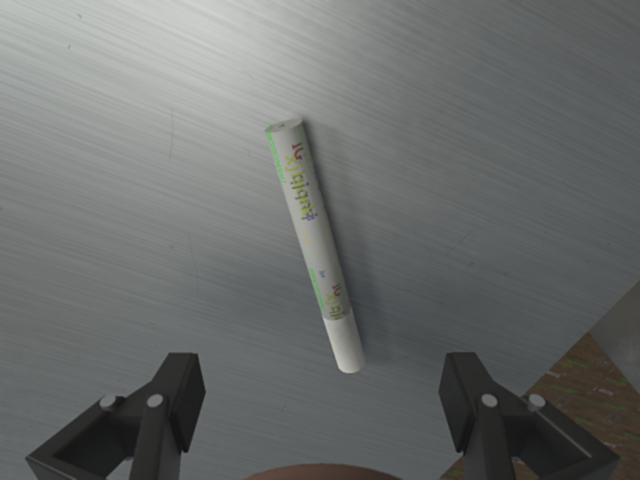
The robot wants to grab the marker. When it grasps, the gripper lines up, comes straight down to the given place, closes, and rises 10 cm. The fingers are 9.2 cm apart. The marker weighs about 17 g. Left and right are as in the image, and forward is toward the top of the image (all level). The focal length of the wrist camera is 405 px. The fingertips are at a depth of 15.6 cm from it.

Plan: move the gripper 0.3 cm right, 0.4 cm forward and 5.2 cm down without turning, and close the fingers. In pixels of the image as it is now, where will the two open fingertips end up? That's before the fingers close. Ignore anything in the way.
(233, 284) and (420, 283)

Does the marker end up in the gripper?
No

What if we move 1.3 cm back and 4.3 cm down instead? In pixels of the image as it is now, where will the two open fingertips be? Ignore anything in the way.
(228, 323) and (415, 323)

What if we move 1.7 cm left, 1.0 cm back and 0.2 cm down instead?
(165, 386) and (394, 386)

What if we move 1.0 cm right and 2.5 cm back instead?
(234, 415) and (456, 414)

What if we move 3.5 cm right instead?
(293, 372) and (533, 372)

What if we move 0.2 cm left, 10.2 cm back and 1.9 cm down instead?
(234, 474) and (400, 474)

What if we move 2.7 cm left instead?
(132, 372) and (372, 372)

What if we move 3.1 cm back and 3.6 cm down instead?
(229, 358) and (413, 358)

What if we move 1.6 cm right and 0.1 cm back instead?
(244, 374) and (482, 374)
